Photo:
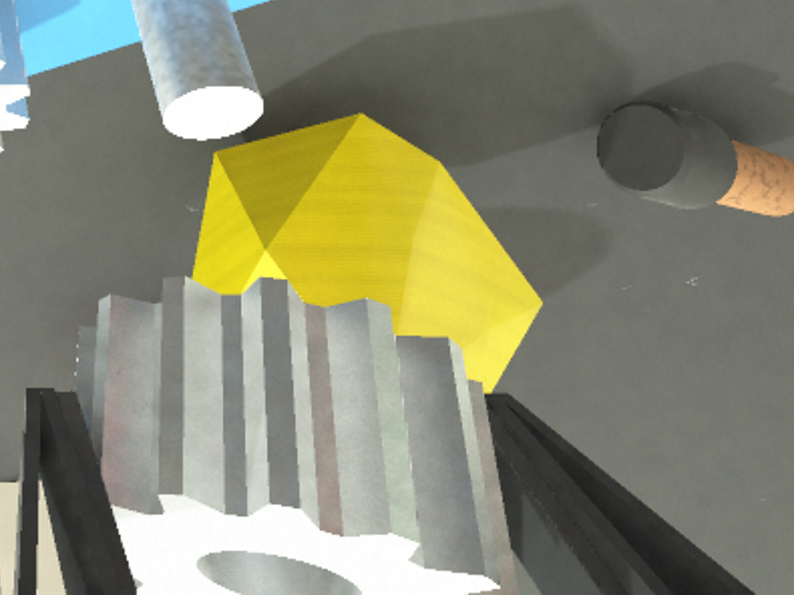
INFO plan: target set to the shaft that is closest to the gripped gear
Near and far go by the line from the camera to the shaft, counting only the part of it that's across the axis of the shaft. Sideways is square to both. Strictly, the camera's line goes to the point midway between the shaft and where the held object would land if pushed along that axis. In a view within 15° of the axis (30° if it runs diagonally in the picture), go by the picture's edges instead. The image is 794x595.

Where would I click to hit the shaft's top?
[212, 113]

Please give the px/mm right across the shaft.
7.9

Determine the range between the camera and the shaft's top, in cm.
16.5 cm

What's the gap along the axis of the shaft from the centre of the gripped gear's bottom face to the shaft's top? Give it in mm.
35 mm

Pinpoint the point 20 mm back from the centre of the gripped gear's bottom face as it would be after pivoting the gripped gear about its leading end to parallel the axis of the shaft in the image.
[332, 585]

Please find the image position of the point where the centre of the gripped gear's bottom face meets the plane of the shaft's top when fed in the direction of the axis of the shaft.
[186, 89]

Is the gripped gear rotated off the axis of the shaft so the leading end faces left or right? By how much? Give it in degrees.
right, 13.3°

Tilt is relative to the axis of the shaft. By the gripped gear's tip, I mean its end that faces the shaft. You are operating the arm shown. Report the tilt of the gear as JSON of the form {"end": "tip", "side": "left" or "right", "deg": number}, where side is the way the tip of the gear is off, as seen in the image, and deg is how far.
{"end": "tip", "side": "right", "deg": 13.3}

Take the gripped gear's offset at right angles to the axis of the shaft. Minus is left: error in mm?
-2 mm

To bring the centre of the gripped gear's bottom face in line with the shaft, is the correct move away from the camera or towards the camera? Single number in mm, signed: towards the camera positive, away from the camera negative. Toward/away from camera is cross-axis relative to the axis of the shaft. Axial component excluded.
-7

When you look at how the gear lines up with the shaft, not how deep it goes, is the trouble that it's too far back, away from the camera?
No
